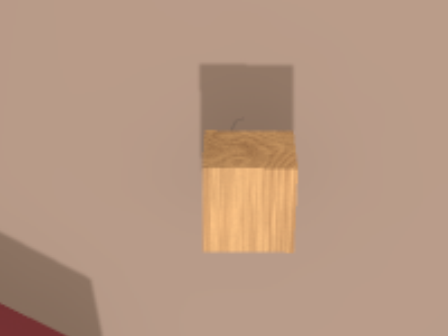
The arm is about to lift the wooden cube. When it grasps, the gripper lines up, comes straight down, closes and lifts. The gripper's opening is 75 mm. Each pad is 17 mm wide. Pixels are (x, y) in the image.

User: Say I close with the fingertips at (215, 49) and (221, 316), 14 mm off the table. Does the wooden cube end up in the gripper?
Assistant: Yes
